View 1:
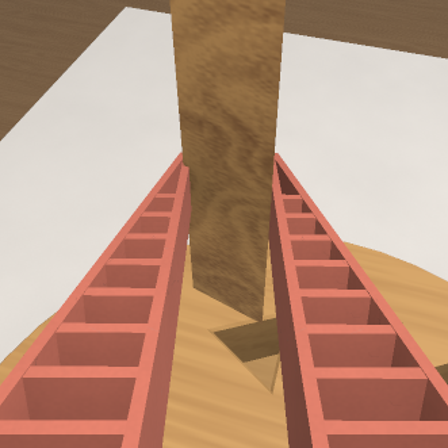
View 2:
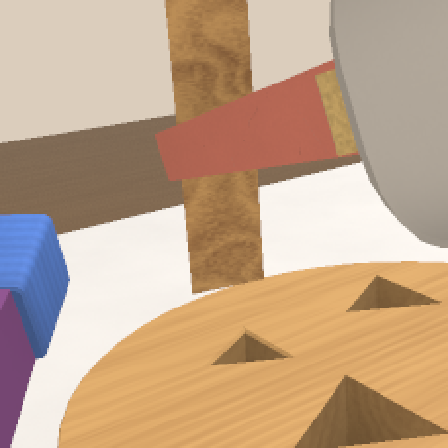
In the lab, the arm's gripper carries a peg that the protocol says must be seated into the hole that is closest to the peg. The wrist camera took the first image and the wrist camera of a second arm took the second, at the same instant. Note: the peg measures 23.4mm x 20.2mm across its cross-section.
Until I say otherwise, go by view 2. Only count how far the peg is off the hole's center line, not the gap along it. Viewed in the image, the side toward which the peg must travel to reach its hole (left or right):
Right
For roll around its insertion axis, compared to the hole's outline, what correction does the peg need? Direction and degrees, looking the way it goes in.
Clockwise 16°
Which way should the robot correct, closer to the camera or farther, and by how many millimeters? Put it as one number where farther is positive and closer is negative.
+3 mm
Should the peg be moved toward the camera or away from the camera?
away from the camera
